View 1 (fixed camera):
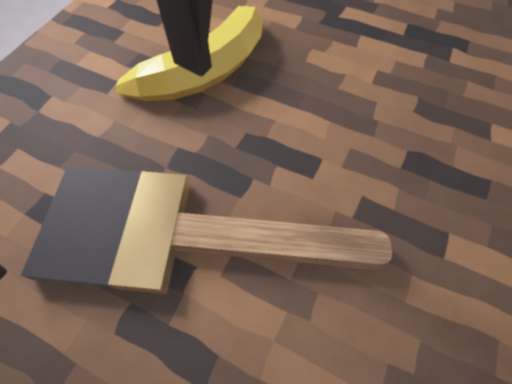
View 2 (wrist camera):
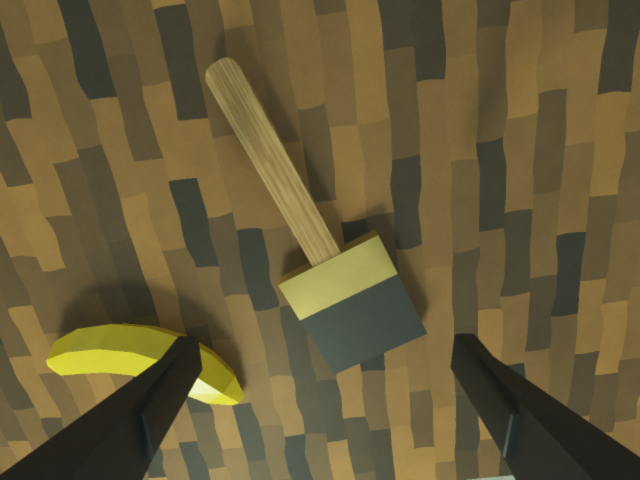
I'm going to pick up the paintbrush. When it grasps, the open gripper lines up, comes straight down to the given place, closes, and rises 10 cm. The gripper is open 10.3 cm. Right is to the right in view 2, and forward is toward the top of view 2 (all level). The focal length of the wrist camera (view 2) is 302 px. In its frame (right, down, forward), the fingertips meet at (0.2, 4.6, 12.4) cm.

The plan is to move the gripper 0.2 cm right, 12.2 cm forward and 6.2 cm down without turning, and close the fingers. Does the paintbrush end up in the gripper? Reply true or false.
false
